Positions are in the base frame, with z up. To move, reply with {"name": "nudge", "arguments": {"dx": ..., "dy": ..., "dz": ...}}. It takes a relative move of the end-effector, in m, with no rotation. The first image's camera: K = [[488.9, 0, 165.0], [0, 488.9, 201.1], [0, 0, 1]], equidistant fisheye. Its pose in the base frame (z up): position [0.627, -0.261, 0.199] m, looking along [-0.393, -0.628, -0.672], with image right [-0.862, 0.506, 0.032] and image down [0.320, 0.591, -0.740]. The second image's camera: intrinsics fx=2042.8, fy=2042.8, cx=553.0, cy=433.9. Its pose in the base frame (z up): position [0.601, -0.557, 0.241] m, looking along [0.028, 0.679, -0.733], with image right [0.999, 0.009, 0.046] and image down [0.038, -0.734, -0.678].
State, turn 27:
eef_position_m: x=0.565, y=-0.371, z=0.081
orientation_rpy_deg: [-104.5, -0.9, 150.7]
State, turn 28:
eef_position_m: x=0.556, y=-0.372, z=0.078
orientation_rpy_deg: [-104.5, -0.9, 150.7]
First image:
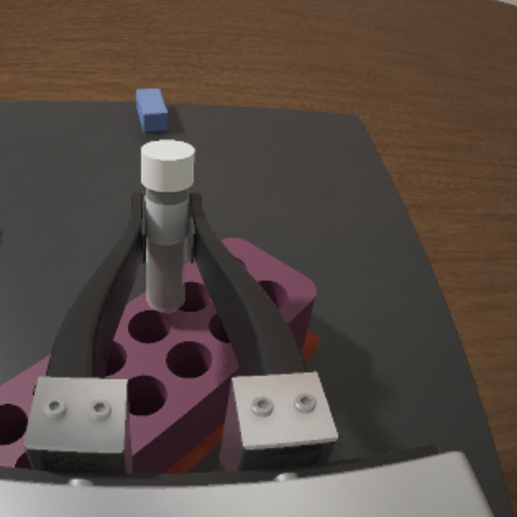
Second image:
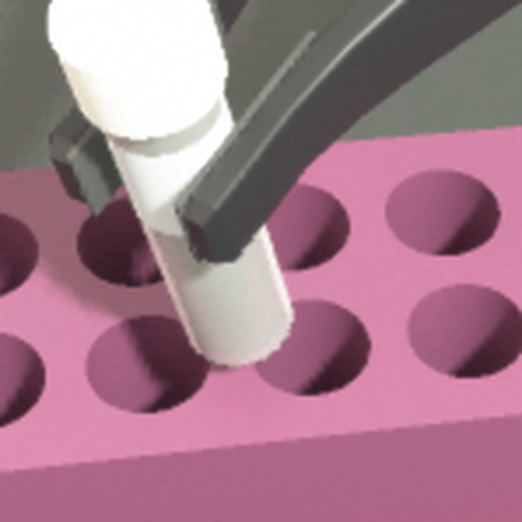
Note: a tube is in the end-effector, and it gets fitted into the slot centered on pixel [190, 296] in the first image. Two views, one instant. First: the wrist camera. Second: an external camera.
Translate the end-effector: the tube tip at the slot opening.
{"name": "nudge", "arguments": {"dx": -0.013, "dy": -0.002, "dz": -0.007}}

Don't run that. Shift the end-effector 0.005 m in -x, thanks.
{"name": "nudge", "arguments": {"dx": -0.005, "dy": 0.000, "dz": 0.000}}
